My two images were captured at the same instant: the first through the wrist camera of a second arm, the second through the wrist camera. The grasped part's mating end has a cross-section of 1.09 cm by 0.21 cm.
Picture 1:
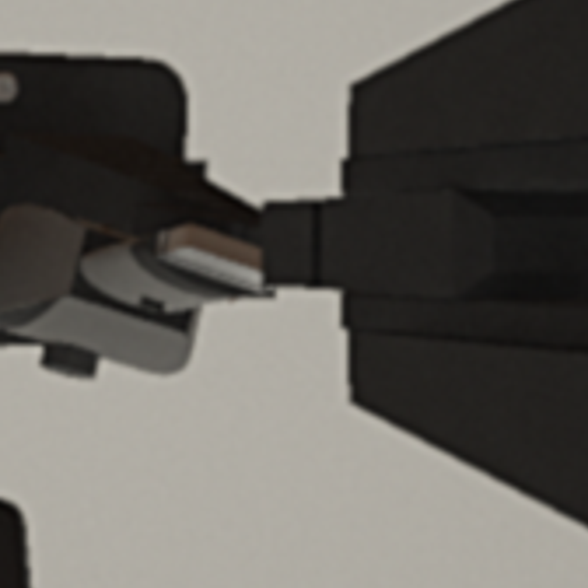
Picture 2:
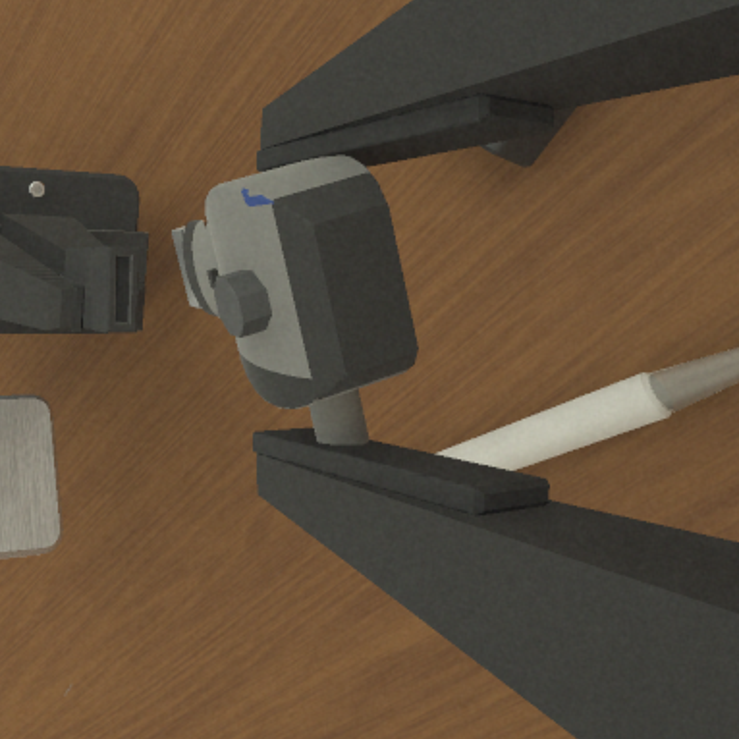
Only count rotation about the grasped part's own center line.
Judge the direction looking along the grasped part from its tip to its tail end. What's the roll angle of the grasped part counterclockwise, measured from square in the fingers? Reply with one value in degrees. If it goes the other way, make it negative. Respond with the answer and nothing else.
-17
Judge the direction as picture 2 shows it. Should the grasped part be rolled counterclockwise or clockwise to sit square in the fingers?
clockwise
